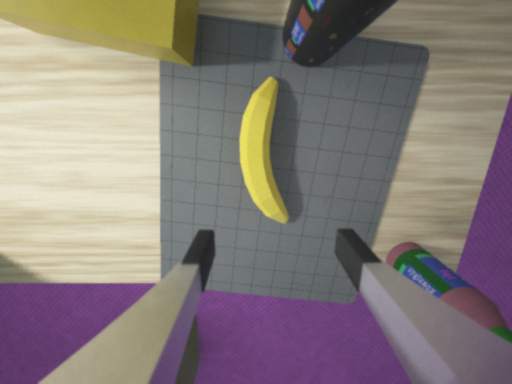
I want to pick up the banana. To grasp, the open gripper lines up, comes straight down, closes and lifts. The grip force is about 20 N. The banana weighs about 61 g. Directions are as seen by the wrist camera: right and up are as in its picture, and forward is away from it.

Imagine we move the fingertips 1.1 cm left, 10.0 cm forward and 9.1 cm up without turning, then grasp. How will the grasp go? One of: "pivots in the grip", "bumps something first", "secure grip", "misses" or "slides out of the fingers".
secure grip
